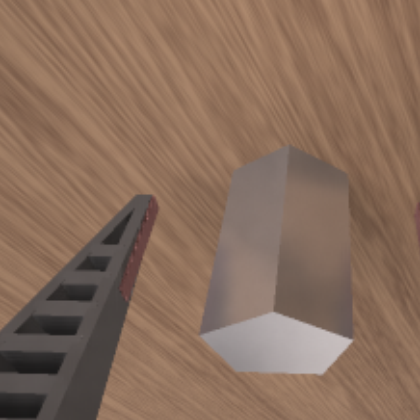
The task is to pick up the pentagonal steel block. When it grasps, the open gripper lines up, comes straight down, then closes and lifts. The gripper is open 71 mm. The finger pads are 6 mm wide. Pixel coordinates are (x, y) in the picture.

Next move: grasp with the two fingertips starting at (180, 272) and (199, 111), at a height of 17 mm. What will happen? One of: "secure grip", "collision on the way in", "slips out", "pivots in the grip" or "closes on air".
closes on air
